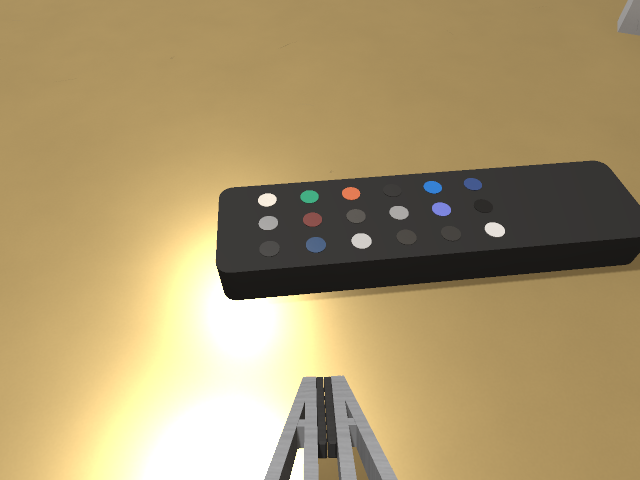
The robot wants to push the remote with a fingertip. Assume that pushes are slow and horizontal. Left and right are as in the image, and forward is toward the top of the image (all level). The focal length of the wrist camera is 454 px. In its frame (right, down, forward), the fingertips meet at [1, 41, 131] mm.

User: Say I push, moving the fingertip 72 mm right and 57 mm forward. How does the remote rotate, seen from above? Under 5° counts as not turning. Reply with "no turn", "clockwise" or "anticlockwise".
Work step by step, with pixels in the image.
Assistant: The push goes from [323, 383] to [516, 235].
In the image, it goes mostly right.
The center of mass is at [426, 225]. Projected to the push's height, it's at [427, 221].
The push's line passes below the center of mass.
Pushing right, below the center of mass, turns it counterclockwise.
Answer: anticlockwise

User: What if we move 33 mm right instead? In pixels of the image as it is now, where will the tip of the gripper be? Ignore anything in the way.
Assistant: [438, 382]
